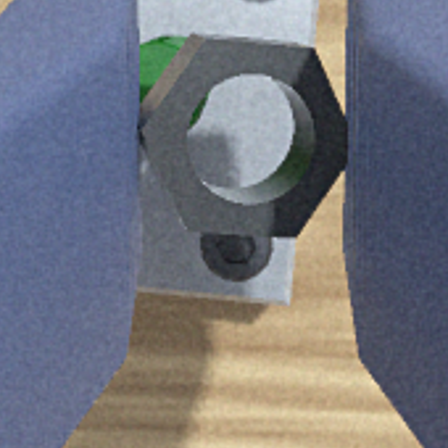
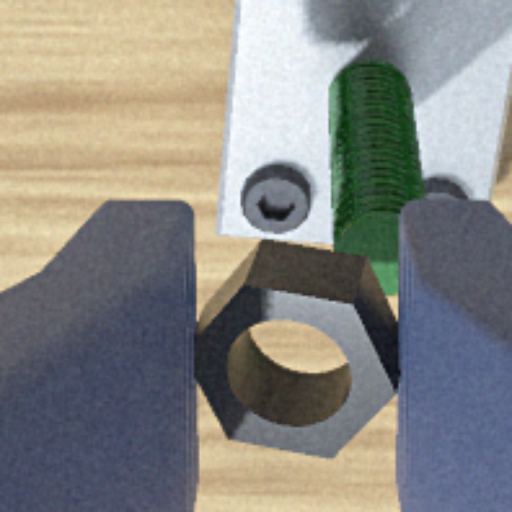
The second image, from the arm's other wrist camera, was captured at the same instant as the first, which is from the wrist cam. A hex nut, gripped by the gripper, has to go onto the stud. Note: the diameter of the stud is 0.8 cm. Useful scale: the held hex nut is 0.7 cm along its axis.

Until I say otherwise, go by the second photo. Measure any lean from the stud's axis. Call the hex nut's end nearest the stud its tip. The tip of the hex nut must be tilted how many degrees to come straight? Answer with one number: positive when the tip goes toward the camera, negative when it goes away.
+3.1°
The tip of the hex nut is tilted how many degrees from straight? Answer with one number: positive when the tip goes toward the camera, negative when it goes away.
-3.1°
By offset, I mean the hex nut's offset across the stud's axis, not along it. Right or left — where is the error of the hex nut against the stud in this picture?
Left
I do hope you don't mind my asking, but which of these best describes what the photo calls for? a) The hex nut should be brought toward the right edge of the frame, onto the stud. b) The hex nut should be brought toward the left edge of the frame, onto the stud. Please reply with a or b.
a
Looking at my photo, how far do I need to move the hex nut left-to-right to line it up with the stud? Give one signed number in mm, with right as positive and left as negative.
+6 mm
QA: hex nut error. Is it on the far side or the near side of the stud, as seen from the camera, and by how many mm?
Near side, 2 mm
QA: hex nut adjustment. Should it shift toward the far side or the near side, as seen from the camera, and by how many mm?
Far side, 2 mm
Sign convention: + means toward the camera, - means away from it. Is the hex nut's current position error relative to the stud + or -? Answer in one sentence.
The error is +.
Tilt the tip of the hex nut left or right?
Left
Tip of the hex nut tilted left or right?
Right
